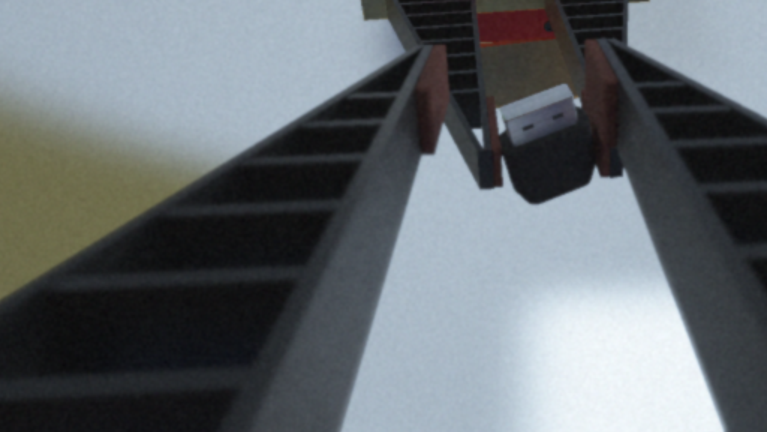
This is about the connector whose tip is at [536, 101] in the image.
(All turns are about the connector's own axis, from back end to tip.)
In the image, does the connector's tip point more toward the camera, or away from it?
toward

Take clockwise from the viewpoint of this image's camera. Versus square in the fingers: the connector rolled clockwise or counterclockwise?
counterclockwise
